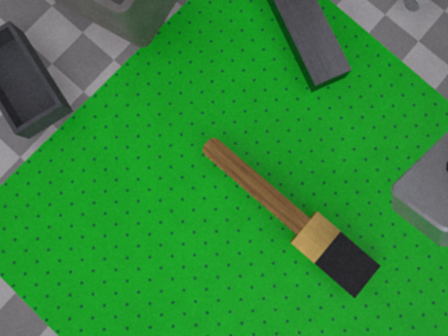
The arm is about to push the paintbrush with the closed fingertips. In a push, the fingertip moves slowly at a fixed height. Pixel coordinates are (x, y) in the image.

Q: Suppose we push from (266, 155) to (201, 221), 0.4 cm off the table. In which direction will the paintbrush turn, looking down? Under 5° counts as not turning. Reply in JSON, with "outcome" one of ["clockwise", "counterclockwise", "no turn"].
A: {"outcome": "counterclockwise"}
